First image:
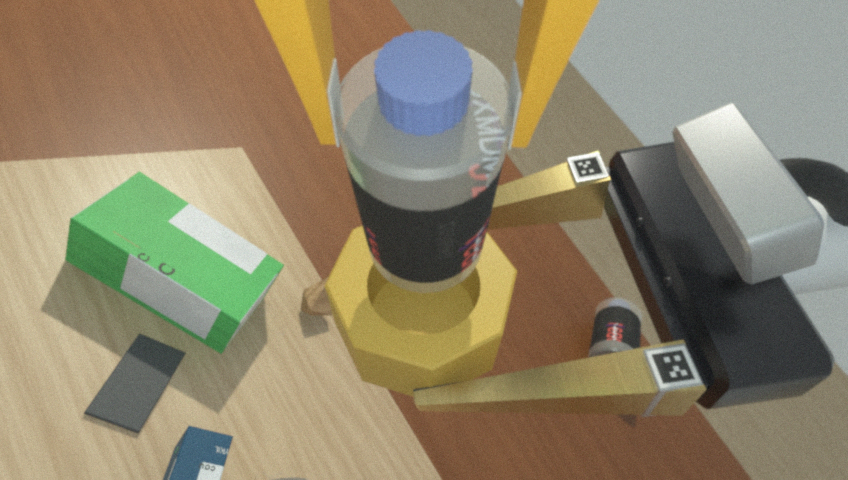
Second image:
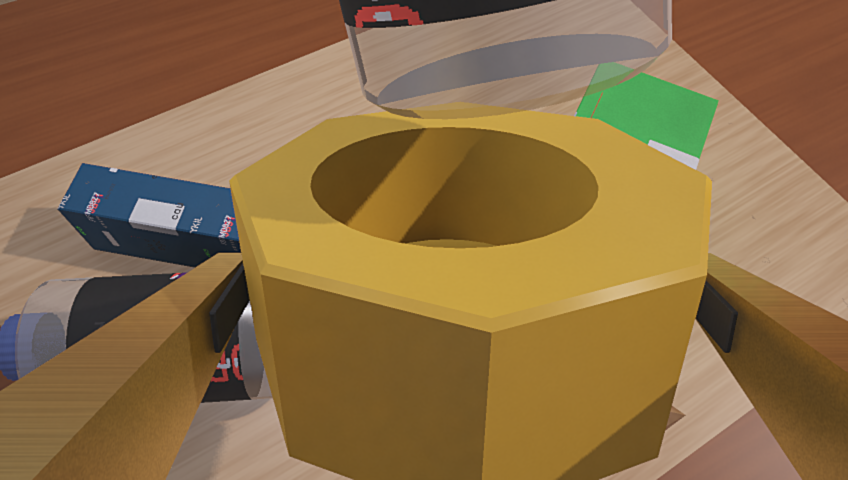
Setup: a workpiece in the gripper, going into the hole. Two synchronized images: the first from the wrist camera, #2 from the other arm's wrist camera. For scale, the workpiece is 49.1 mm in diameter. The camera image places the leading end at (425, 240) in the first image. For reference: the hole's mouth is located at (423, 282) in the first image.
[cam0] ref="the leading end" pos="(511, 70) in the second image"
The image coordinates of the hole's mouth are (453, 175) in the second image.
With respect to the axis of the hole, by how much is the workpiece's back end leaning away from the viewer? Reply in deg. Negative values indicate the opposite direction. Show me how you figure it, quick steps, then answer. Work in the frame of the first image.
Leading end at (425, 240)
50 mm back along its center line: (424, 176)
If it were straight, that would be at (427, 154)
The difference has a component of 20.5 px toward the viewer
At about 2.05 px/mm, that's 20.5 / 2.05 = 10.0 mm
Its back end leans asin(10.0 / 50) = 12° that way, so its leading end points away from the viewer
=> -12

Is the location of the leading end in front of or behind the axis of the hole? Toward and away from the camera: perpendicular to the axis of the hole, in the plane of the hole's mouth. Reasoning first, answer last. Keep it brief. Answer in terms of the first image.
The first image: leading end at (425, 240), hole at (423, 282)
The second image: leading end at (511, 70), hole at (453, 175)
Let g be the gap along the axis, d the offset away from the first image's camera, and s the offset to the right in the first image
s ≈ 0.5 mm
In the first image it looks 18.1 mm out along the axis: 0.53 g + 0.85 d = 18.1
In the second image it looks 17.3 mm out along the axis: 0.91 g - 0.03 d - 0.41 s = 17.3
Solving: g = 19.5 mm, d = 9.1 mm
=> Behind

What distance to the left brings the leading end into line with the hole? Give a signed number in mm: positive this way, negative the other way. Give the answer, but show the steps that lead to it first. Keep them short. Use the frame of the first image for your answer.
Leading end at (425, 240), hole at (423, 282)
Gap along the axis ≈ 19.5 mm
Pushed straight in, it lands at (425, 265)
Its miss has a component of 1.0 px to the right
Scale that way ≈ 2.19 px/mm
Offset = 1.0 / 2.19 = 0.5 mm
=> 0.5

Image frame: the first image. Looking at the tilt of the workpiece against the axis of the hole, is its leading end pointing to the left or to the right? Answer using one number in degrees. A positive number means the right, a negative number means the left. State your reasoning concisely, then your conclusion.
Leading end at (425, 240)
50 mm back along its center line: (424, 176)
If it were straight, that would be at (427, 154)
The difference has a component of 2.4 px to the left
At about 2.9 px/mm, that's 2.4 / 2.9 = 0.8 mm
Its back end leans asin(0.8 / 50) = 1° that way, so its leading end points to the right
=> 1
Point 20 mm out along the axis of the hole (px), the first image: (424, 257)
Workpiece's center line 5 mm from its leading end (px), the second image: (507, 39)
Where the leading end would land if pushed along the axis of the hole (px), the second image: (503, 179)

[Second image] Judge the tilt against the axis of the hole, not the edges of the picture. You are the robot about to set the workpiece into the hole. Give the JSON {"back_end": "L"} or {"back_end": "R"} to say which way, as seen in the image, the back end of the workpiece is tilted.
{"back_end": "L"}
